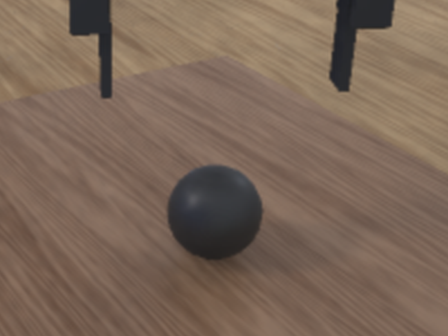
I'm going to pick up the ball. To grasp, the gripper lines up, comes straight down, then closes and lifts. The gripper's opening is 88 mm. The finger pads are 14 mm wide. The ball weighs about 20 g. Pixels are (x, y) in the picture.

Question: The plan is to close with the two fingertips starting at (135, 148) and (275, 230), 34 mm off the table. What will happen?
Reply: It slips out of the fingers as they lift.
